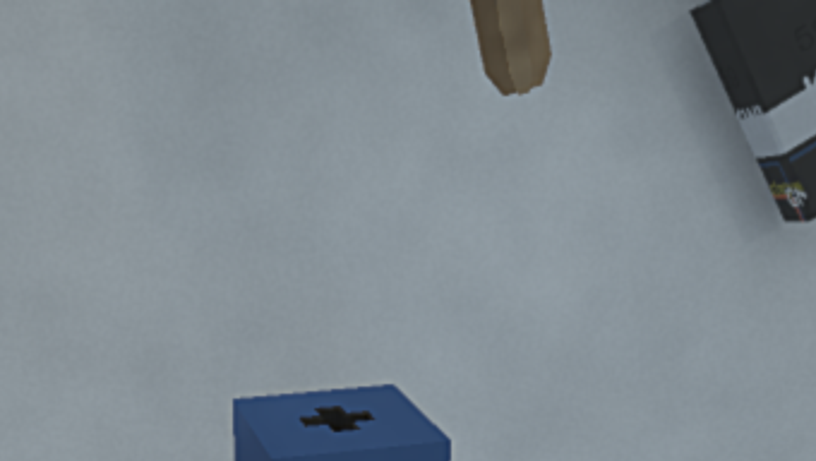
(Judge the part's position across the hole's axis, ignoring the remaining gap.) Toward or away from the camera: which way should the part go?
Toward the camera

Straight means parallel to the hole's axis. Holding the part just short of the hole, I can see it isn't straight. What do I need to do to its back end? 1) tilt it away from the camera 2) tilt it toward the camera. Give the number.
1

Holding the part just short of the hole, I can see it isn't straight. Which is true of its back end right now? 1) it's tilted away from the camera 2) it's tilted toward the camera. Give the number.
2

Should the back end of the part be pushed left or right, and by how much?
Right, 15°

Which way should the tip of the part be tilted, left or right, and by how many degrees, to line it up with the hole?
Left, 15 degrees

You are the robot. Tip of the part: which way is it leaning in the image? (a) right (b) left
a

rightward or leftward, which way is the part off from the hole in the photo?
rightward

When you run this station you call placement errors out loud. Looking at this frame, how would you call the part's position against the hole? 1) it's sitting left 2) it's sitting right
2
